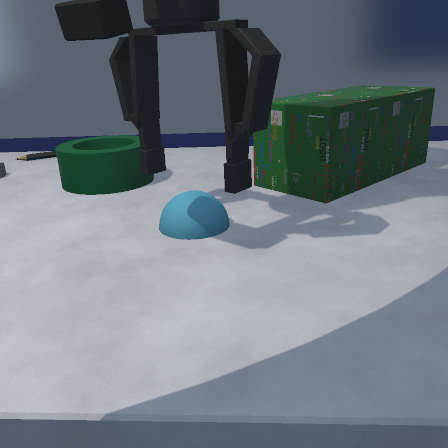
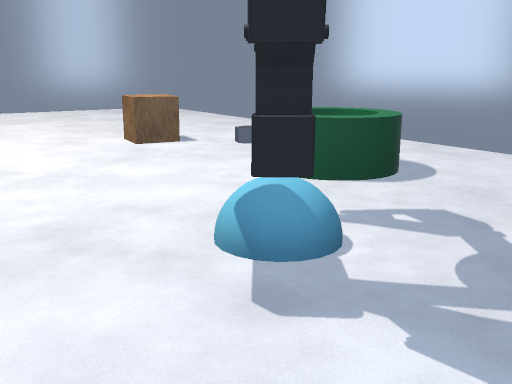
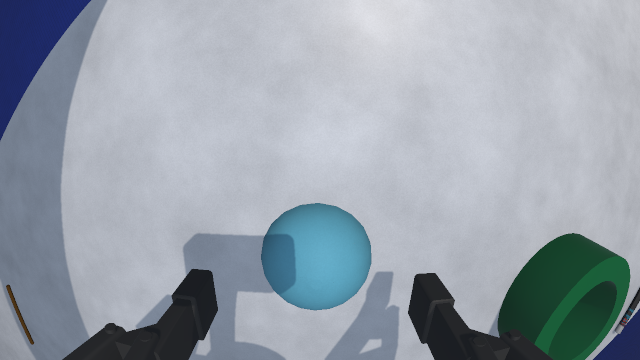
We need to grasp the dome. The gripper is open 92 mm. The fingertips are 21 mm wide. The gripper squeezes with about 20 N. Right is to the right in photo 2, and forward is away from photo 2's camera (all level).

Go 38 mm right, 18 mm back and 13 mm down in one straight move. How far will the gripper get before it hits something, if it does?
All the way
